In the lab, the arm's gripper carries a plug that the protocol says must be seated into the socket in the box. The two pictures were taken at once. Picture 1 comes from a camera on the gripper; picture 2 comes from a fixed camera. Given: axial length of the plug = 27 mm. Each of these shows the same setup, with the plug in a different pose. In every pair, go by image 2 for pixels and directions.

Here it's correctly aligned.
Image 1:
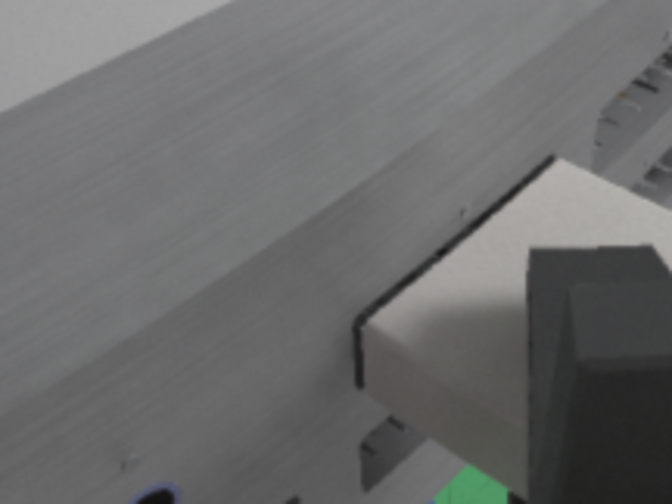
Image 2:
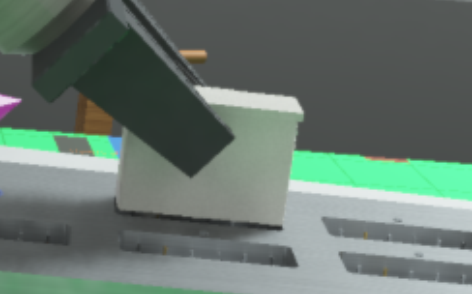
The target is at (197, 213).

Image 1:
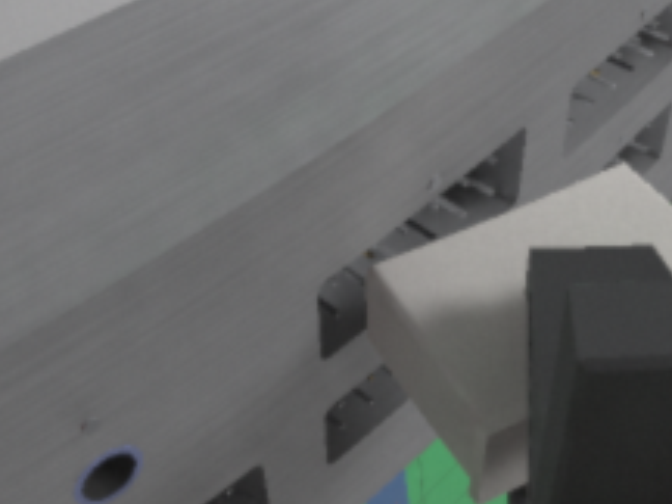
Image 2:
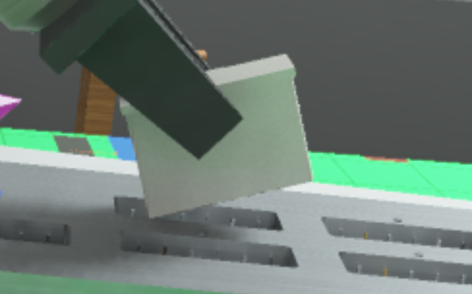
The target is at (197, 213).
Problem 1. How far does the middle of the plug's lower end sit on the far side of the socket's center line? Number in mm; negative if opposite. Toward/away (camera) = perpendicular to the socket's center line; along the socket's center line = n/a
-1.4
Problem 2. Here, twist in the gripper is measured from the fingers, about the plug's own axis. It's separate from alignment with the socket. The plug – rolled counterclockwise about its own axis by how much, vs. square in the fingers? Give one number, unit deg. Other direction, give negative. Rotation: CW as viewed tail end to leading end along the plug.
-0.5
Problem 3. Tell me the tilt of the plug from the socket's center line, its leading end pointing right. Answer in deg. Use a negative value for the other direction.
+19.4
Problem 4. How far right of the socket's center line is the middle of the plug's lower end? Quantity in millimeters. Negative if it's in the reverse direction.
+6.6
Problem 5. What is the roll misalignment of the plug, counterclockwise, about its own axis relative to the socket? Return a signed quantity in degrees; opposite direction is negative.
0.0
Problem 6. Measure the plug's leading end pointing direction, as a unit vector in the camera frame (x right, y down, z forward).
[0.21, 0.96, 0.20]

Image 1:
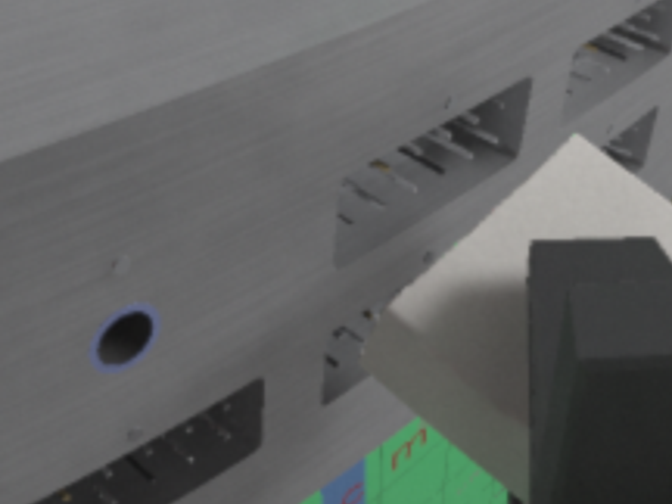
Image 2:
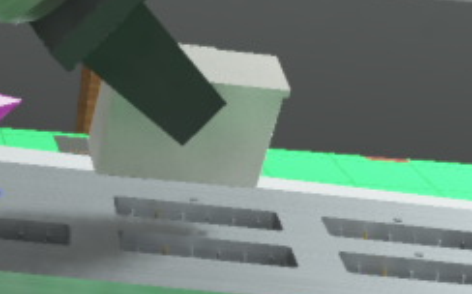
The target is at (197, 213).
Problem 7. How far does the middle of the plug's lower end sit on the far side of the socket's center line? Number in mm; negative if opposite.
-2.7
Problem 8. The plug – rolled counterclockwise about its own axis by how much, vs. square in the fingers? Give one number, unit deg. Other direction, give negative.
+0.3
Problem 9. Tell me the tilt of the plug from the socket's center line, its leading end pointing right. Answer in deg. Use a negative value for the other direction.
-6.3
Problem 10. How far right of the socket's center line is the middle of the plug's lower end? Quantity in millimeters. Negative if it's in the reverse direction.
-7.5
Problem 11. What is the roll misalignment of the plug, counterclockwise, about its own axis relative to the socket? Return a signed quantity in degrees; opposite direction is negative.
+8.7
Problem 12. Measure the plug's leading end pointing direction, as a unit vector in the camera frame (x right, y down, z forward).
[-0.22, 0.86, 0.46]

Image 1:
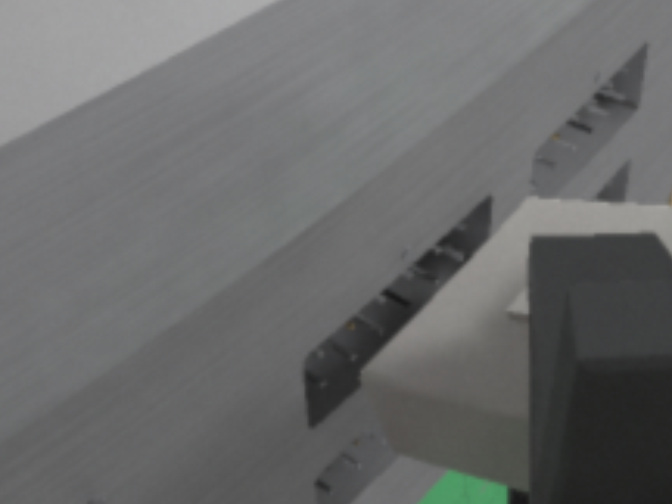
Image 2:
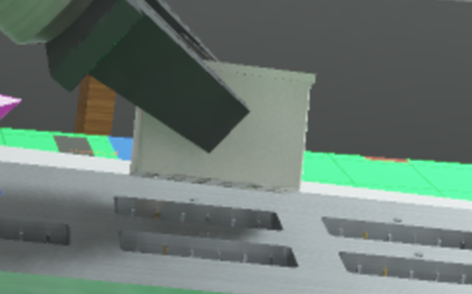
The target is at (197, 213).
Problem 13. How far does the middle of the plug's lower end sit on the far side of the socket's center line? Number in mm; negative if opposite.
+0.5
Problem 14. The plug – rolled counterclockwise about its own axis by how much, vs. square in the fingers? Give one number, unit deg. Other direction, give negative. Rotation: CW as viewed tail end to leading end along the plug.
-0.4
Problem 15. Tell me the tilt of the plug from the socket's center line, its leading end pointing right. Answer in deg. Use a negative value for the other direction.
+2.1
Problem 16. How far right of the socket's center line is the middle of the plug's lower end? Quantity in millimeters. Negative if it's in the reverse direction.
+2.9
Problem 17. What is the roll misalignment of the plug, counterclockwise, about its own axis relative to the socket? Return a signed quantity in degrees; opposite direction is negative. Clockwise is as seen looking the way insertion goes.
+2.0
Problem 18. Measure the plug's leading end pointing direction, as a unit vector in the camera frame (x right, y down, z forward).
[-0.10, 0.98, -0.18]

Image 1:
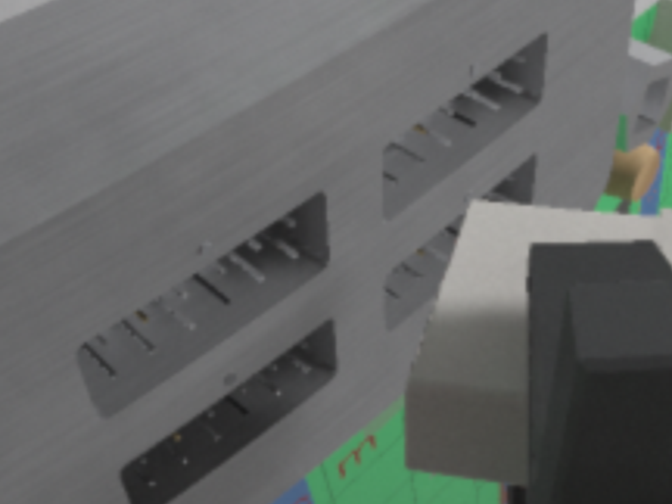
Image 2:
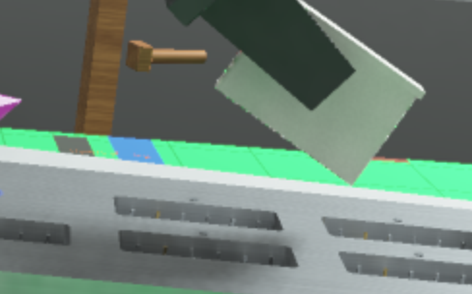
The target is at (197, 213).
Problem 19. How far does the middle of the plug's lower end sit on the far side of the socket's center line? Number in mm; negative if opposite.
+1.6
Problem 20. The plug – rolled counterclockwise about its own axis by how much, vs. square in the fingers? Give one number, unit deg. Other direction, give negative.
-11.1
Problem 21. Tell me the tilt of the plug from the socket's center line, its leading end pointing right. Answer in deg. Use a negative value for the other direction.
-27.6
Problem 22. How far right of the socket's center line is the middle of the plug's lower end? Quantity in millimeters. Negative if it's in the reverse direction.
+17.2
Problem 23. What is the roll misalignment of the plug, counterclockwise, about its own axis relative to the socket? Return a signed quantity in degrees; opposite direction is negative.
-10.6
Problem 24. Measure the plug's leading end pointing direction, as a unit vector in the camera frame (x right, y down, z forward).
[-0.58, 0.81, 0.08]

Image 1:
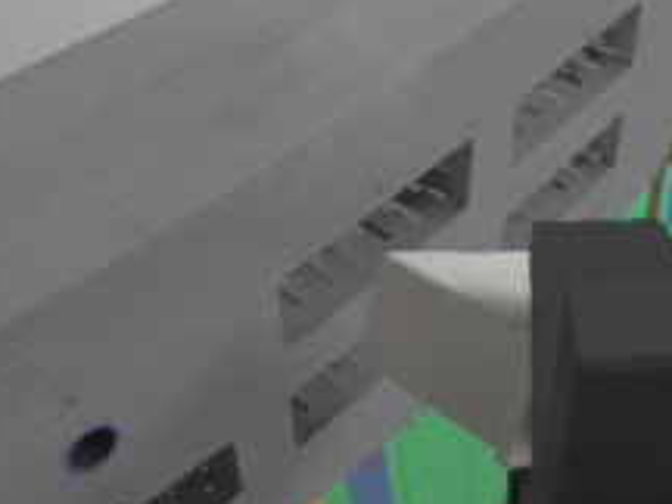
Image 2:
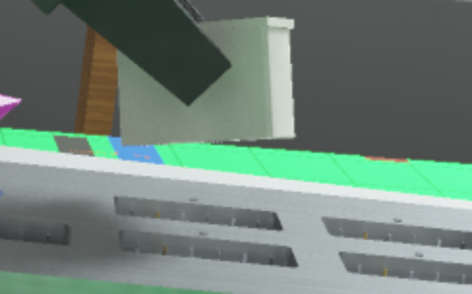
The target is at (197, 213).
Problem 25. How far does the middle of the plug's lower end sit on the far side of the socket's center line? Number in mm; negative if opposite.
0.0
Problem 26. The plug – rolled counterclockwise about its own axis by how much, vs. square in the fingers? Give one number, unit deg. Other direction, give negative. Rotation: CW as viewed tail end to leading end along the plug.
-30.3
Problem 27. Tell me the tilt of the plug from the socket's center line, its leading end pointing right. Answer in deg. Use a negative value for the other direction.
+10.7
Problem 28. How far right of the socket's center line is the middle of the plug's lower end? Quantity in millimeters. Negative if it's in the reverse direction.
0.0
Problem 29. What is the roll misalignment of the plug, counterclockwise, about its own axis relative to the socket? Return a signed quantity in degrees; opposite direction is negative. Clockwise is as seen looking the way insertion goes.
-31.4
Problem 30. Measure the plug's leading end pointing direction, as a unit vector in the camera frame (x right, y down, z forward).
[0.05, 1.00, -0.08]
